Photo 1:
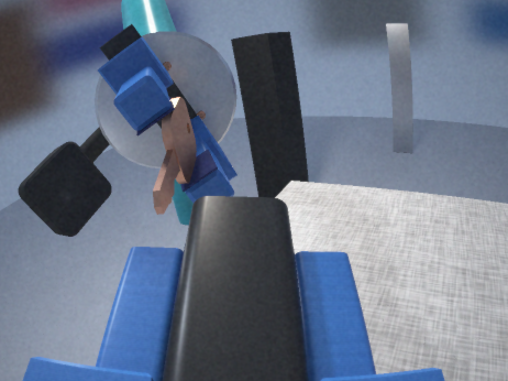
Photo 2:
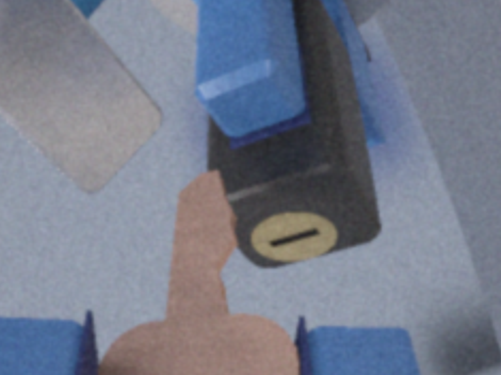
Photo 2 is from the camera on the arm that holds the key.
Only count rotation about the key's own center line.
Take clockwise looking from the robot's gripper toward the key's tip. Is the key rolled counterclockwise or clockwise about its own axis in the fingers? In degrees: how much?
21° counterclockwise
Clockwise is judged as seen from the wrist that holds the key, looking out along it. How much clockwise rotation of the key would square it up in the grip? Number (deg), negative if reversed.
21
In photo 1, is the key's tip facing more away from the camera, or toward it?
Toward
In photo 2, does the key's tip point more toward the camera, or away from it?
Away
